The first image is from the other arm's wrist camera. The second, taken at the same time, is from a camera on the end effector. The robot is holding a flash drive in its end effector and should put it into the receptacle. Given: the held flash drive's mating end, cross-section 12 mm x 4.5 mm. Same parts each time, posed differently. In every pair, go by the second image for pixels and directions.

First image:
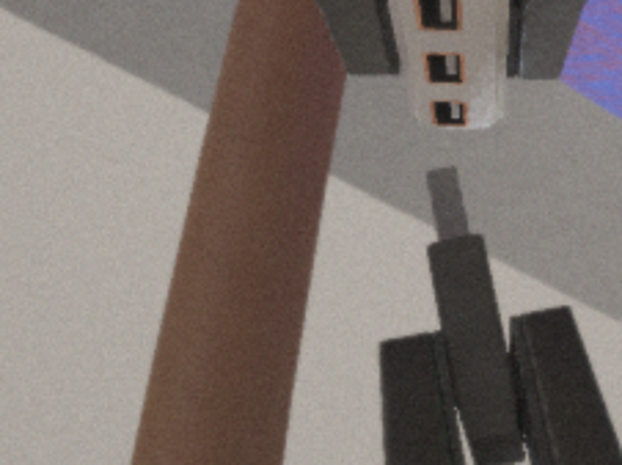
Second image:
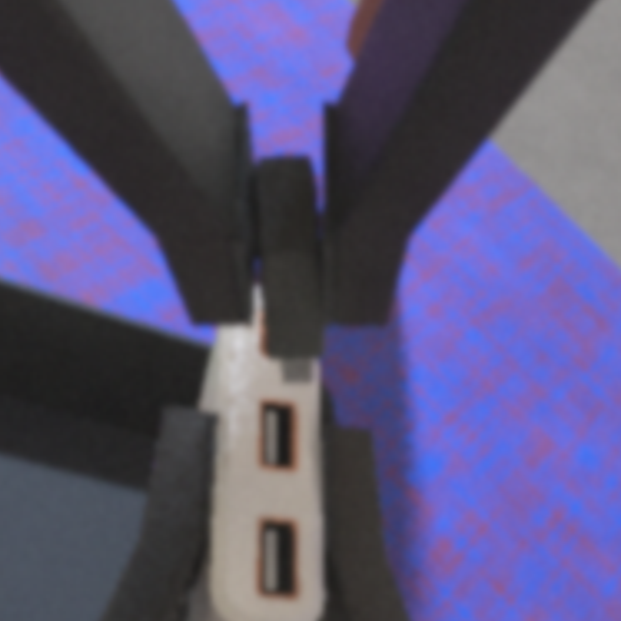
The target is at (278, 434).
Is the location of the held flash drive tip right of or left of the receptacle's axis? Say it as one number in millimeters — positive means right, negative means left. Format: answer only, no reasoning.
-1
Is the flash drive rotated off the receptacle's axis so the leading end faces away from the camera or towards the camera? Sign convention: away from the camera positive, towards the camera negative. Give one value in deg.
18
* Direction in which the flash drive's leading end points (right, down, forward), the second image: [0.03, 0.42, 0.91]

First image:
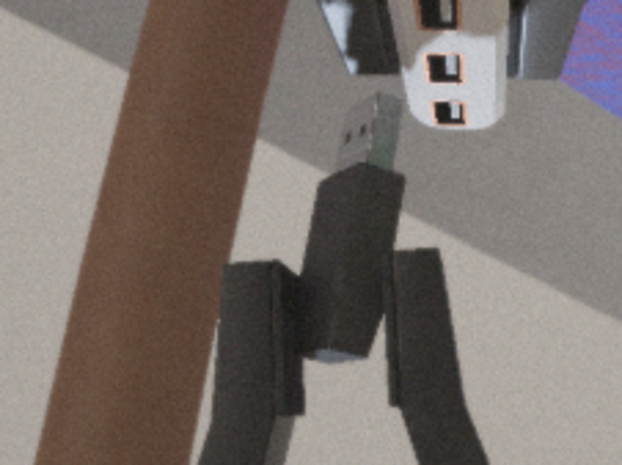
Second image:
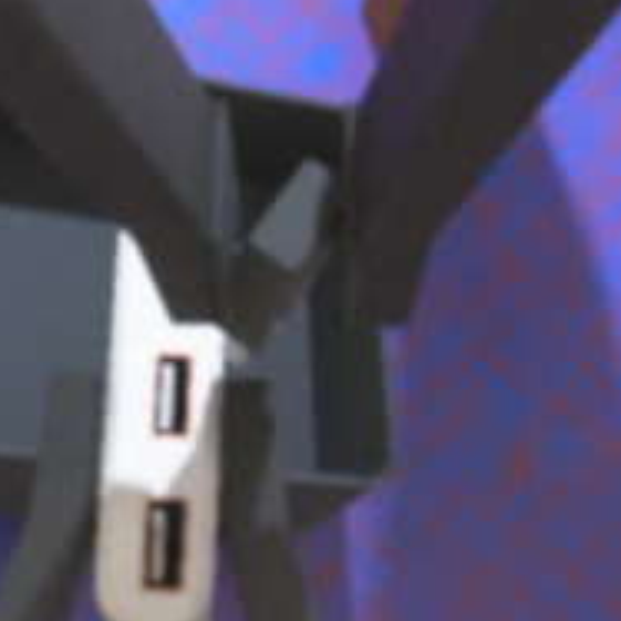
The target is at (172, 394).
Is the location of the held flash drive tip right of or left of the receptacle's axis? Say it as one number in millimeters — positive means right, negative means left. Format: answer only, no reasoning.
11
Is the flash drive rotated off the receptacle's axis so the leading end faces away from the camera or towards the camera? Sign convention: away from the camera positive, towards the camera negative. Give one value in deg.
3
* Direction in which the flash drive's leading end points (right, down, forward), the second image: [-0.18, 0.33, 0.93]

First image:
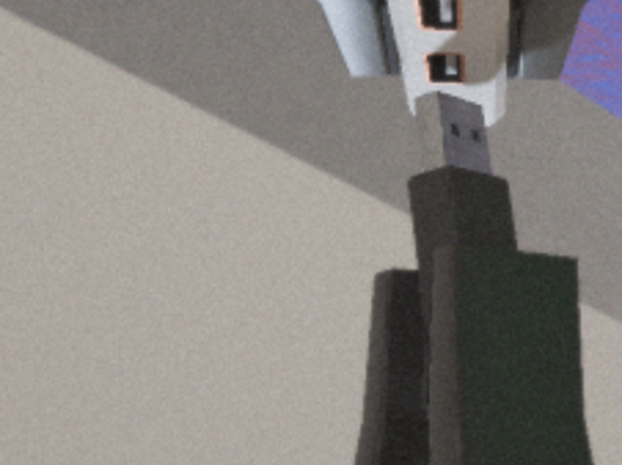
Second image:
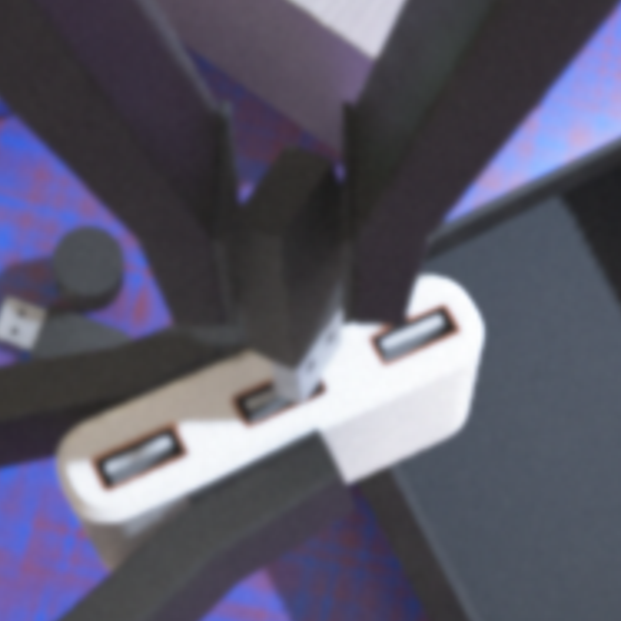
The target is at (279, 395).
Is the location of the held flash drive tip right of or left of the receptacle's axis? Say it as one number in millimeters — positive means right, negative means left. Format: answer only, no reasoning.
5
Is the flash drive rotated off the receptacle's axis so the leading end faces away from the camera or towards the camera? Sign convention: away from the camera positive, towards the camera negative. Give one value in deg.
-9
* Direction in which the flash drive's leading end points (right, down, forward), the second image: [0.09, 0.55, 0.83]

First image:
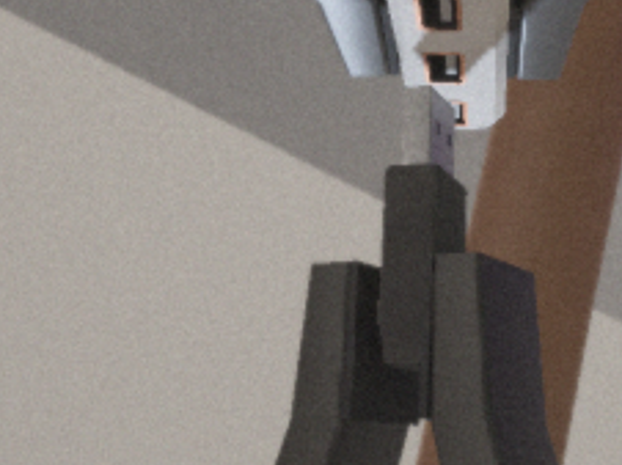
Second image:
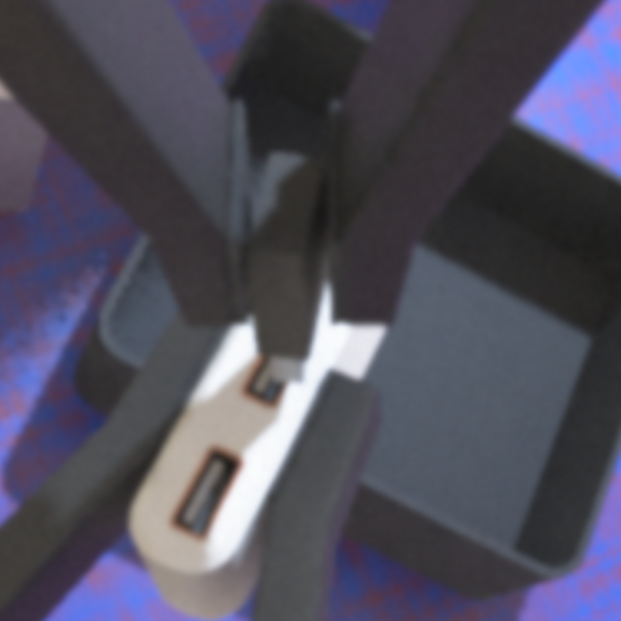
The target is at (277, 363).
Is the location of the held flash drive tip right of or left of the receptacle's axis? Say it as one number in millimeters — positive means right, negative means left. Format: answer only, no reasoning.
3
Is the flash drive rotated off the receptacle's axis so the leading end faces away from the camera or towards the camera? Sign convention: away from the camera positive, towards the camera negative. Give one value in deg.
-1
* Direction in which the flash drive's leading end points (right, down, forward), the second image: [0.03, 0.42, 0.91]

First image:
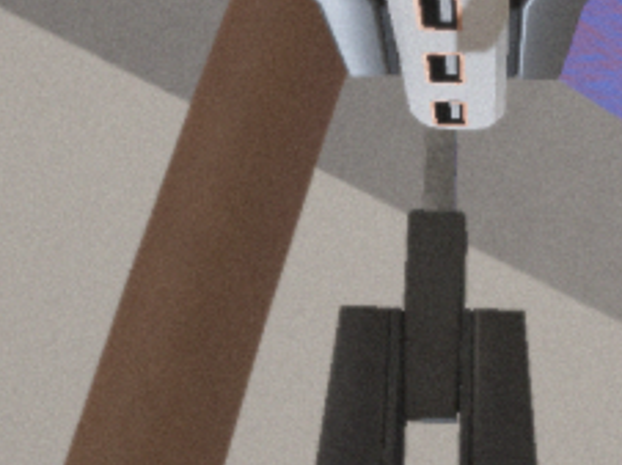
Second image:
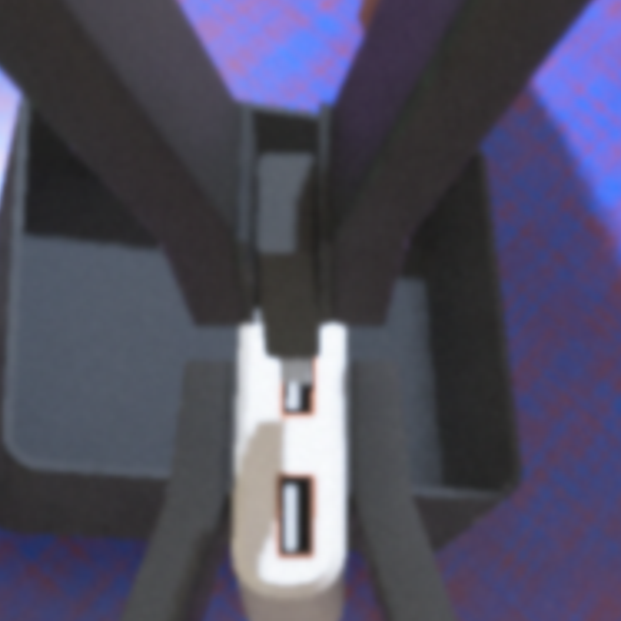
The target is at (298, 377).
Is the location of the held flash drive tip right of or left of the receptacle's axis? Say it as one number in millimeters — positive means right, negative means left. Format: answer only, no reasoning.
0
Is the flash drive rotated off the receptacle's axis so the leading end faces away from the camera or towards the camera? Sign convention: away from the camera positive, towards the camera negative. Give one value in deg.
0
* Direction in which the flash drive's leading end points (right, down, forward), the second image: [0.03, 0.42, 0.91]

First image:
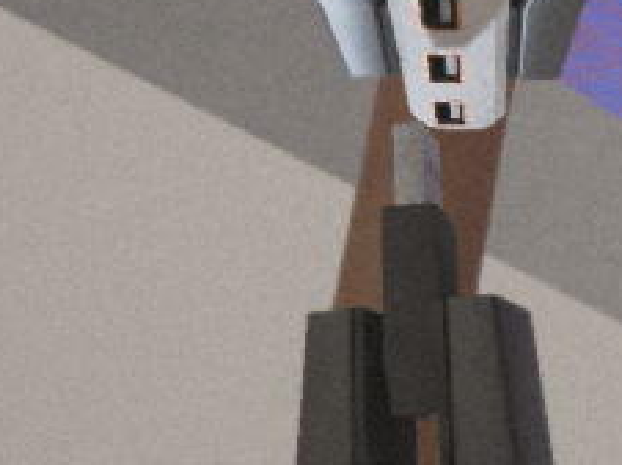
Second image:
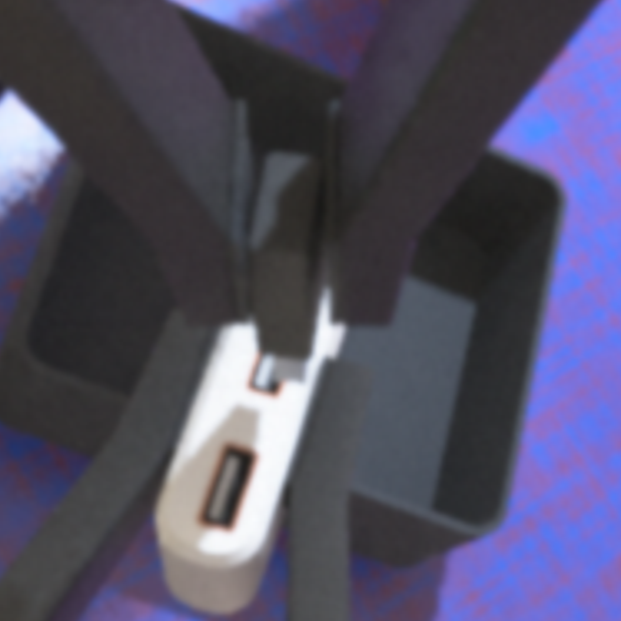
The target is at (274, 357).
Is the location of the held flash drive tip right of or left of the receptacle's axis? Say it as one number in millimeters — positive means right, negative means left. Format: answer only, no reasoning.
3
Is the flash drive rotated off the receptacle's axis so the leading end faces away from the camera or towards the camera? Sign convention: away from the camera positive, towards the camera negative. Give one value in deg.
-1
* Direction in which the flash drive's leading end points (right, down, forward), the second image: [0.03, 0.42, 0.91]
